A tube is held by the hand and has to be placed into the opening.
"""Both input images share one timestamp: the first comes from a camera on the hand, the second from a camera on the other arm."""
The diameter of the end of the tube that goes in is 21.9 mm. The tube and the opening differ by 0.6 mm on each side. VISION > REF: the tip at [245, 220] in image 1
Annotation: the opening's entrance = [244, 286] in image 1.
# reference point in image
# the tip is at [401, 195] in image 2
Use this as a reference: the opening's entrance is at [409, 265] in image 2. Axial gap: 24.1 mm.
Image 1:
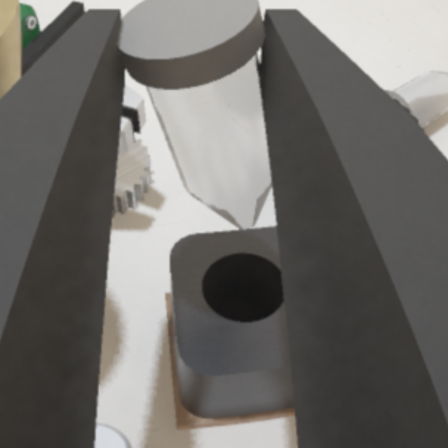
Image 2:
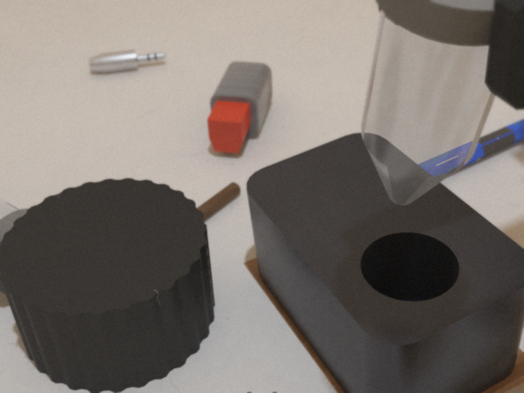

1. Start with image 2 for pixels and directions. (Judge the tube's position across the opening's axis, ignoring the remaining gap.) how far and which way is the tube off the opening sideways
2.4 mm left
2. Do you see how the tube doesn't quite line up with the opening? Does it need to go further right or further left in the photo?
It needs to go further right.
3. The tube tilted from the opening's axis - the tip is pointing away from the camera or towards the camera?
Away
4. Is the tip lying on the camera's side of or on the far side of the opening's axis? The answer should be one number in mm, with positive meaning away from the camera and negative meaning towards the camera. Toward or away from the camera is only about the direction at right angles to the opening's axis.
-3.1
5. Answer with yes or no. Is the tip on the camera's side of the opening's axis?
Yes
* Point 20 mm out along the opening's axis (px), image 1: [251, 242]
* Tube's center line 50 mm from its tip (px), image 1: [196, 52]
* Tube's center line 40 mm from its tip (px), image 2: [440, 49]
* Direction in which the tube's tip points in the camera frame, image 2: [0.00, 0.60, 0.80]
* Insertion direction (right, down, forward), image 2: [0.10, 0.77, 0.63]
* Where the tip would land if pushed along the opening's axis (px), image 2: [398, 273]
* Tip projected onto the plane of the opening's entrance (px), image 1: [238, 275]
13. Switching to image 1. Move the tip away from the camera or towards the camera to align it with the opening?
Towards
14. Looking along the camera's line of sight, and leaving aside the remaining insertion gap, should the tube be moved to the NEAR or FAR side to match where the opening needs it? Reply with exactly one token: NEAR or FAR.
NEAR
